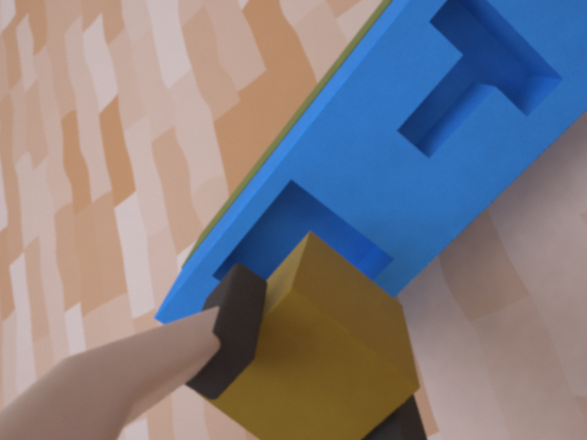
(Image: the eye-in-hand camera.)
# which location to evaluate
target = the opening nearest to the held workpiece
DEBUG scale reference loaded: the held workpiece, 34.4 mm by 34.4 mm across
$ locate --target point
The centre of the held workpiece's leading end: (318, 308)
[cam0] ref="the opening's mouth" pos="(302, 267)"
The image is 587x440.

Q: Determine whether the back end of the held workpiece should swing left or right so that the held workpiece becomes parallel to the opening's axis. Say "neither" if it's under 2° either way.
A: right
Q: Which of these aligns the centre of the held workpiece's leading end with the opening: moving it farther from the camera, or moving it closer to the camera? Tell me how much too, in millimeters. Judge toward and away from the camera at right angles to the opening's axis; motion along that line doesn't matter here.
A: closer, 7.6 mm
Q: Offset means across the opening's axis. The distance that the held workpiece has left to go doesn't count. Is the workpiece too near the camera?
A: No
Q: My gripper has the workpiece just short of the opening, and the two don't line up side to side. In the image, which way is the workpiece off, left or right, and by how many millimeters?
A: Right, 5.0 mm
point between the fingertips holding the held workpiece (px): (312, 342)
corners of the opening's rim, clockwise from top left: (291, 179), (394, 259), (311, 343), (211, 275)
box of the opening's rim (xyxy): [211, 179, 394, 343]
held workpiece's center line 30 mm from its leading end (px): (308, 366)
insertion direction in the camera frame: [0.01, -0.38, 0.92]
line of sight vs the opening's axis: 27.2°
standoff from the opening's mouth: 11.6 mm
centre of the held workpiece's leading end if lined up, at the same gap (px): (301, 285)
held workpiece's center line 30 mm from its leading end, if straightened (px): (320, 377)
